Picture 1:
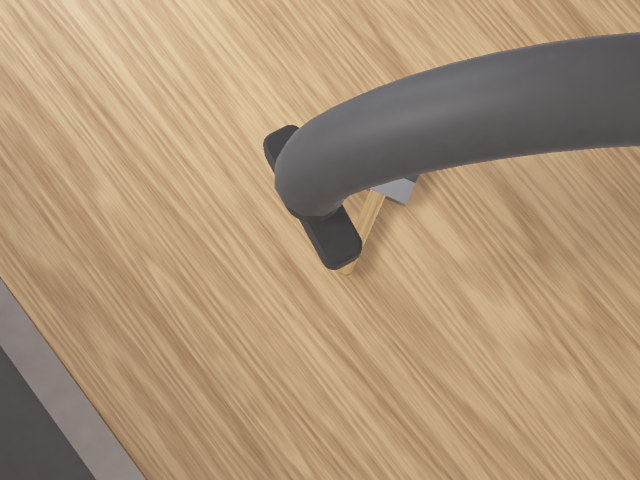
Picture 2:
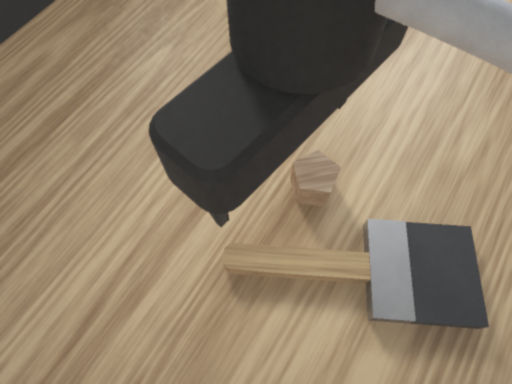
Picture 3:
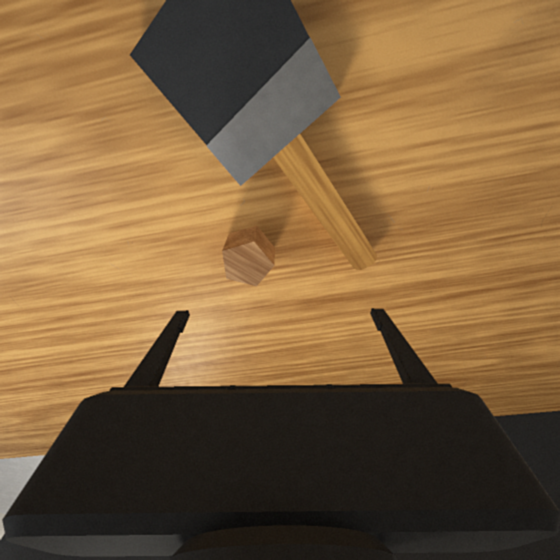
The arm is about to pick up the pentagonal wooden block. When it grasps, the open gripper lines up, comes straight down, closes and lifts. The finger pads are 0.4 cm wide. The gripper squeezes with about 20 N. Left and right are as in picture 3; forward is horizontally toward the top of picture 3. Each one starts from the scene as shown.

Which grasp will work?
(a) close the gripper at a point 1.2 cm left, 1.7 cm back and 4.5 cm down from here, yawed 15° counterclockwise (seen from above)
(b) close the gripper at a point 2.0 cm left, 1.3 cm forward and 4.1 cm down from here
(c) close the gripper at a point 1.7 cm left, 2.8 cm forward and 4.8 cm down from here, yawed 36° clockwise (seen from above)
(b)

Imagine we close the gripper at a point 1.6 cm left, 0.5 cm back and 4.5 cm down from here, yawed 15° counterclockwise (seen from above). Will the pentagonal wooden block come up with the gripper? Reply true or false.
false

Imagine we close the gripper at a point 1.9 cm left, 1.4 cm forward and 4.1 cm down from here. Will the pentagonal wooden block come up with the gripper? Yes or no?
Yes

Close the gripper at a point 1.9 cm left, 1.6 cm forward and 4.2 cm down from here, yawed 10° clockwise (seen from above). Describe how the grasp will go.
It's held firmly, and lifts cleanly.

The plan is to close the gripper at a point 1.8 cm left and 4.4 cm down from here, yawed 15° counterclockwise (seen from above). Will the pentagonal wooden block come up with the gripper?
No.

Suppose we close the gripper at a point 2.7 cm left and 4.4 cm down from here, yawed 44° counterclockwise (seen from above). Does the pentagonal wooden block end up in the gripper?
Yes

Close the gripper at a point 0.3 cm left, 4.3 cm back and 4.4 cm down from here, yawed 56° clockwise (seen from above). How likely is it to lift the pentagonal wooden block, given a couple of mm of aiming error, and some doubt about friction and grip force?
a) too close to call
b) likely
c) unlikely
c

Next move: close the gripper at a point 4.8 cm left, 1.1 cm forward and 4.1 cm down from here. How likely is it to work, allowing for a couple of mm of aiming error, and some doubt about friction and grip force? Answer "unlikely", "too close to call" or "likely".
likely

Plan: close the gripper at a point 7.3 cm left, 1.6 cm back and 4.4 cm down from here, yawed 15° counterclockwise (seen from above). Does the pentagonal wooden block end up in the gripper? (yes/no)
no

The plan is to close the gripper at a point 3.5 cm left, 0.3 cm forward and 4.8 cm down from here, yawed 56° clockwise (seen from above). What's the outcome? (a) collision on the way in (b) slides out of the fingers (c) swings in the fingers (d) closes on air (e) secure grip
b

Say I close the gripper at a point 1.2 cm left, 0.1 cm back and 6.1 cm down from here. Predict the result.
A finger hits the table on the way in.
